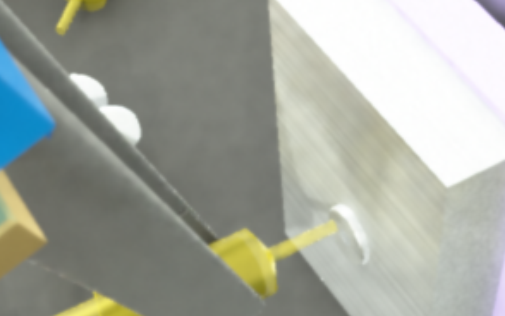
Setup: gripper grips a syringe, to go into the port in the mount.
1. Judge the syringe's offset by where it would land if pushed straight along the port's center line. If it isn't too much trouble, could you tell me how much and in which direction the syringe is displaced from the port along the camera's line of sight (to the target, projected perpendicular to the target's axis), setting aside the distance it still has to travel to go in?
6 mm toward the camera
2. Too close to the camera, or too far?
Too close.
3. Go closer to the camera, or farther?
Farther.
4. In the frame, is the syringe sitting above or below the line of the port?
Above
